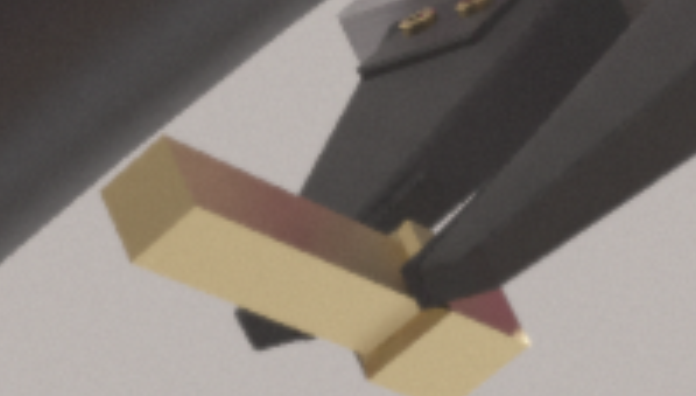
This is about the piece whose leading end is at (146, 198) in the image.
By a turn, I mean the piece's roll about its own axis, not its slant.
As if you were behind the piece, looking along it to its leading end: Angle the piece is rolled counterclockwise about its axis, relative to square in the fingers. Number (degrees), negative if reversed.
-27
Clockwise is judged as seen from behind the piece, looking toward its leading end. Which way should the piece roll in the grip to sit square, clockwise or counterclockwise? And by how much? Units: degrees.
counterclockwise, 27°
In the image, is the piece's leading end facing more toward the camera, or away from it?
toward
